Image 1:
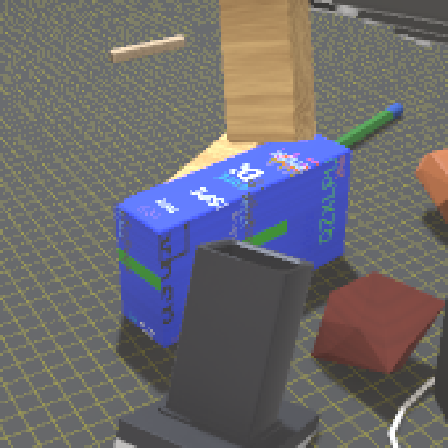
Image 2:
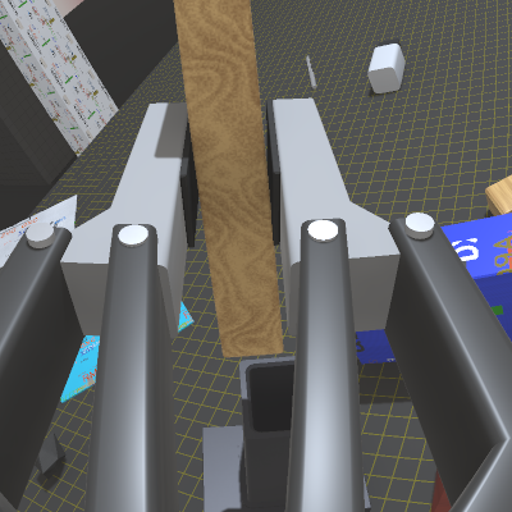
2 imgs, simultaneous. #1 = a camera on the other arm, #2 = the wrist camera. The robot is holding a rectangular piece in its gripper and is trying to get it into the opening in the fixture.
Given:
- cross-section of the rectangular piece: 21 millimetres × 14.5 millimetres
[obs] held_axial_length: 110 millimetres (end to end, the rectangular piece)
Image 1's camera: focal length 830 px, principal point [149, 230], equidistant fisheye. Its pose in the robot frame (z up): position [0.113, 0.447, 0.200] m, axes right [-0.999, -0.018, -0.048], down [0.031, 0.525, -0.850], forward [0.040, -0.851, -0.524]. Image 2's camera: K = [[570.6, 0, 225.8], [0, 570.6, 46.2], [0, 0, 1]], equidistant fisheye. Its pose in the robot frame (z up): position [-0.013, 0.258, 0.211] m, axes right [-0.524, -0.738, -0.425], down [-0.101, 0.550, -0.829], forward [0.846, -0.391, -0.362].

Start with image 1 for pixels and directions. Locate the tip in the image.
[271, 141]
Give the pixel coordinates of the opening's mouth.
[256, 254]
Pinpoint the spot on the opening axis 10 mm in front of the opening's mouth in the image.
[262, 221]
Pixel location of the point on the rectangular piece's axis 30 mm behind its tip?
[266, 32]
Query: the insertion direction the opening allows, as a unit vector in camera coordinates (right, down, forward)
[-0.17, 0.96, 0.22]
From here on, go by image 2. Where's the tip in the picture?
[253, 332]
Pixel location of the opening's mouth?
[280, 395]
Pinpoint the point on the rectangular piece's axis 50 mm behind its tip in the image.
[232, 151]
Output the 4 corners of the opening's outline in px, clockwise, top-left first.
[248, 366], [304, 361], [315, 425], [253, 431]
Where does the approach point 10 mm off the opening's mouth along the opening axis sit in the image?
[281, 377]
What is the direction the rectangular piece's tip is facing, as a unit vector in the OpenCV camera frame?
[0.11, 0.98, 0.16]
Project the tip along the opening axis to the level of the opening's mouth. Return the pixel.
[254, 400]
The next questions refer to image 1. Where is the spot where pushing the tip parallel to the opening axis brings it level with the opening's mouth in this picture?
[248, 259]
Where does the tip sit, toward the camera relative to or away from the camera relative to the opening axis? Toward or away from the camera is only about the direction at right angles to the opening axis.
toward
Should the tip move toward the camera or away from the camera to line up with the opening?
away
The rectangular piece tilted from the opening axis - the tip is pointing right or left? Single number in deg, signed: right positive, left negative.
14
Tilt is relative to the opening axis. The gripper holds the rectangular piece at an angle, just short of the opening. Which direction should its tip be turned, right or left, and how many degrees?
Left, 14 degrees
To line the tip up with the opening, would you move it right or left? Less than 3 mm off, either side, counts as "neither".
neither
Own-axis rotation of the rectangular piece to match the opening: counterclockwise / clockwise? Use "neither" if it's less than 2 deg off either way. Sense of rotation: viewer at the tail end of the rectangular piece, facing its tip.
counterclockwise
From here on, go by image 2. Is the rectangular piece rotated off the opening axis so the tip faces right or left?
right
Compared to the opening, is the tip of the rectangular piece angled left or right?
Right.
